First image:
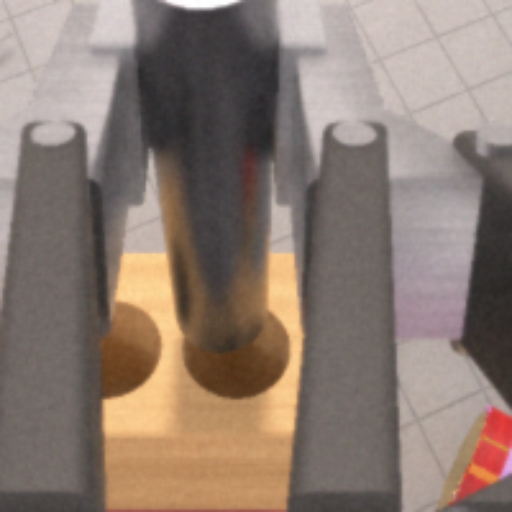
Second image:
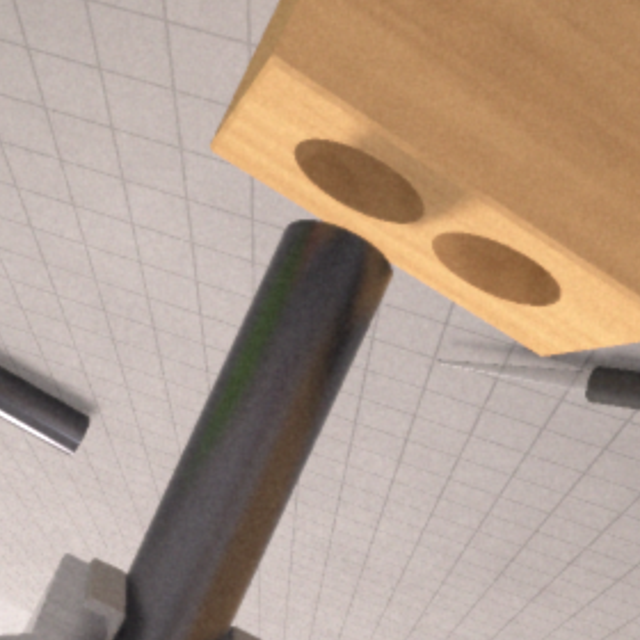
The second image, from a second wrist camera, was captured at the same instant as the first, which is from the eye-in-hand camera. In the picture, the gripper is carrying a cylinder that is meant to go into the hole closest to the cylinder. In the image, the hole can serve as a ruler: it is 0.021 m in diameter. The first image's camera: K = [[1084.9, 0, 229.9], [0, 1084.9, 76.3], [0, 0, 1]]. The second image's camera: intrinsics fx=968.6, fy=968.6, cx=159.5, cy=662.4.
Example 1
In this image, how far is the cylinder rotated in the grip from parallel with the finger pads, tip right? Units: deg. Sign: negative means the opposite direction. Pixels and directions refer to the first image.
1
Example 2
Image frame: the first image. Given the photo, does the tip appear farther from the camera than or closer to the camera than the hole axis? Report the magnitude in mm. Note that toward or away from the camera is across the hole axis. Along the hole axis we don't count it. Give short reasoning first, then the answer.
The first image: tip at (221,307), hole at (236,348)
The second image: tip at (338,254), hole at (358,183)
Let g be the gap along the axis, d the offset away from the first image's camera, and s the offset to the right in the first image
s ≈ -2.9 mm
In the first image it looks 7.3 mm out along the axis: 0.48 g + 0.88 d + 0.01 s = 7.3
In the second image it looks 9.7 mm out along the axis: 0.94 g + 0.34 d - 0.07 s = 9.7
Solving: g = 8.8 mm, d = 3.5 mm
Answer: farther, 3.5 mm
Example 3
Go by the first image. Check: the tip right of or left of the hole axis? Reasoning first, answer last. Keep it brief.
Tip at (221,307), hole at (236,348)
Gap along the axis ≈ 8.8 mm
Pushed straight in, it lands at (221,331)
Its miss has a component of 14.8 px left
Scale that way ≈ 5.15 px/mm
Offset = 14.8 / 5.15 = 2.9 mm
Answer: left
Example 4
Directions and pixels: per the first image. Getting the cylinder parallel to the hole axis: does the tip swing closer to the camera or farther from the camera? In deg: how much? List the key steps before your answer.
If it were straight, the cylinder would be seen about 30° from end-on
It's seen about 23° from end-on
Its rear end leans 30 - 23 = 7° closer to the camera, so its tip points farther from the camera
Answer: closer, 7°
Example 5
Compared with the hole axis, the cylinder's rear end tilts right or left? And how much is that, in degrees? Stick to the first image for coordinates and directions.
left, 1°
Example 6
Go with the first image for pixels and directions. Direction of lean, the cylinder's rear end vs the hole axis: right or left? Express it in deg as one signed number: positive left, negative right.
1
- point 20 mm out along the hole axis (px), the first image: (236,293)
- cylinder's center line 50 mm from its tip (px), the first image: (214,173)
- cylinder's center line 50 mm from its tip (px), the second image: (198,556)
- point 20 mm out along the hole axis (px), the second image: (293,311)
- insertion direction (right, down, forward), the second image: [0.45, -0.88, -0.14]
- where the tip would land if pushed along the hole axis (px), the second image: (366,199)
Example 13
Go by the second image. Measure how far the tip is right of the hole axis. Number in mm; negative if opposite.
2.1
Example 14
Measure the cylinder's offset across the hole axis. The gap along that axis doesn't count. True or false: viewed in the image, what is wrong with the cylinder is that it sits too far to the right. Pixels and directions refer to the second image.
True
